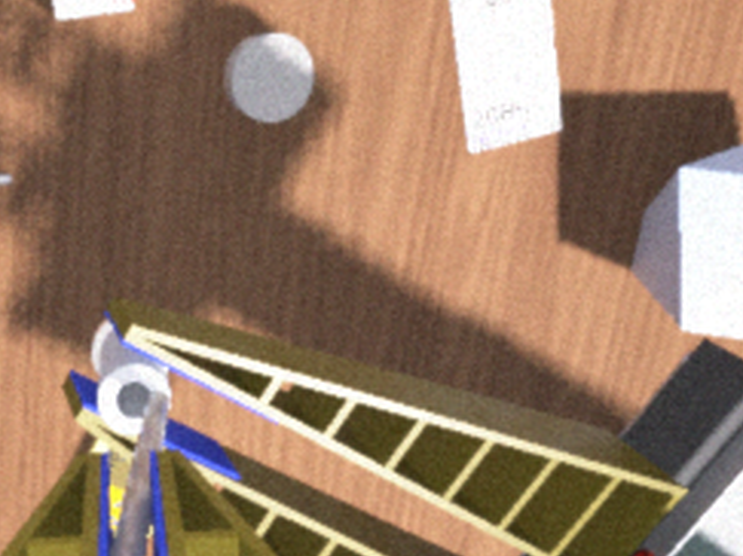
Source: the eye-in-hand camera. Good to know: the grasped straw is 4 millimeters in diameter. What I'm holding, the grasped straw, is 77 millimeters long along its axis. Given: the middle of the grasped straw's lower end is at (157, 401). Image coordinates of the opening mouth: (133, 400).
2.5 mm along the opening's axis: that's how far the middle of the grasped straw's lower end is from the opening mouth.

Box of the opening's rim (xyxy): [114, 382, 153, 419]
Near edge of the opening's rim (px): (132, 382)
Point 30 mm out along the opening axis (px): (137, 461)
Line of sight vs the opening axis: 17°
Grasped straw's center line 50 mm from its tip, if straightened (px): (172, 516)
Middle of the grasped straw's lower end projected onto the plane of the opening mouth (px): (157, 396)
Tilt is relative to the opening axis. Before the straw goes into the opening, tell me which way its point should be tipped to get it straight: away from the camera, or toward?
Toward
